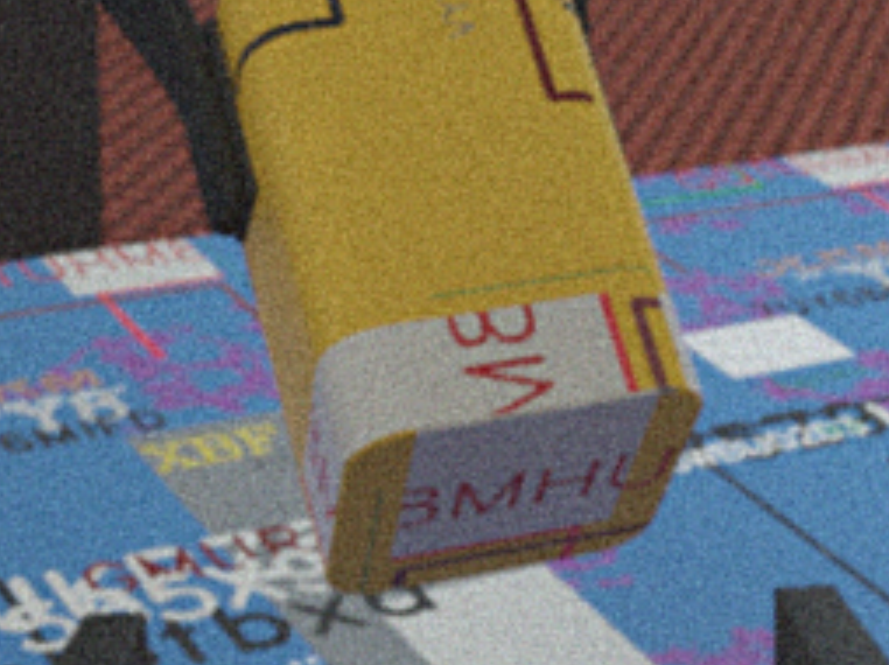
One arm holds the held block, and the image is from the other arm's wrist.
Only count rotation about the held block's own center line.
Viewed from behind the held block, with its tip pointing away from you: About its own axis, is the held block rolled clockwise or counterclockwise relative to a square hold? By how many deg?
clockwise, 6°

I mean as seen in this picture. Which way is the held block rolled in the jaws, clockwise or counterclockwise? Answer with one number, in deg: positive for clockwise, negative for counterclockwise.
-6

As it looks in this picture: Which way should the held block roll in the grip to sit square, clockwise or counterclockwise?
clockwise

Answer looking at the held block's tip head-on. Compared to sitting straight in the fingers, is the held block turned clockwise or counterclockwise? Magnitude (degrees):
counterclockwise, 6°
